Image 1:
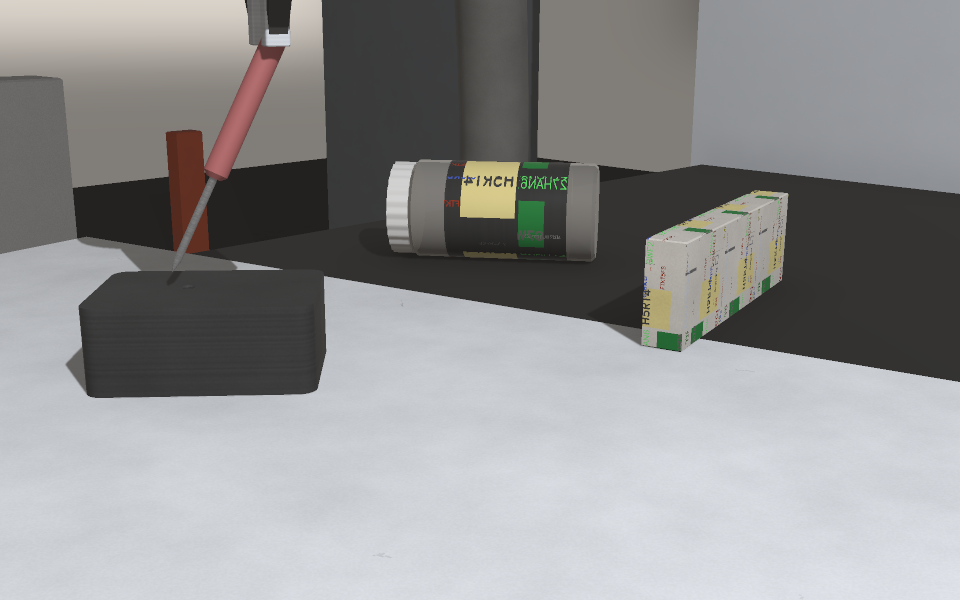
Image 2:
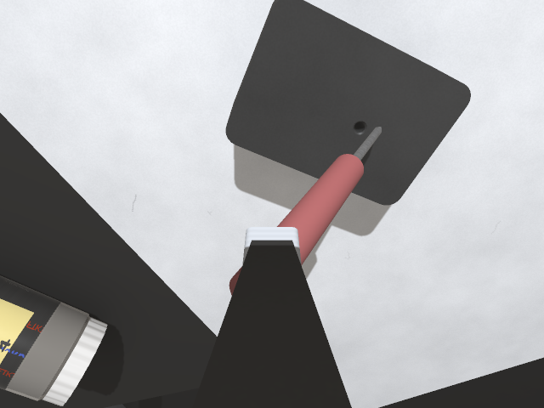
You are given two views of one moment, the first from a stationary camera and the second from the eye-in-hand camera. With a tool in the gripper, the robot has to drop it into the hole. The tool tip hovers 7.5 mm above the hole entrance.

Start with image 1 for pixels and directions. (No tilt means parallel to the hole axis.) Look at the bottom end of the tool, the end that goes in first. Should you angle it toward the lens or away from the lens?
away
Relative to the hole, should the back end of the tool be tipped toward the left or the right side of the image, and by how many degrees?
Toward the left side, 27 degrees
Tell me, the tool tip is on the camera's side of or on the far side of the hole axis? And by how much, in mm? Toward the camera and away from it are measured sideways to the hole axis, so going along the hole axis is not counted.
Camera's side, 4.2 mm
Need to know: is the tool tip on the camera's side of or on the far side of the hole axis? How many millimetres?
Camera's side, 4.2 mm
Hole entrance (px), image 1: [188, 287]
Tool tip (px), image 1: [172, 271]
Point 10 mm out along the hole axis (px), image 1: [186, 261]
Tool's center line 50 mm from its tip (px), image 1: [225, 151]
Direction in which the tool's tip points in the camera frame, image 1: [-0.41, 0.91, 0.01]
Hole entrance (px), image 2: [359, 127]
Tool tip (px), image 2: [380, 127]
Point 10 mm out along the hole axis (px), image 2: [365, 136]
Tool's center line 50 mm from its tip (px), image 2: [338, 180]
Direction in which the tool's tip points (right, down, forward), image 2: [0.46, -0.47, 0.75]
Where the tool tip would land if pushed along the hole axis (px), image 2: [376, 120]
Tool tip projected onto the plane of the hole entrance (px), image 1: [173, 290]
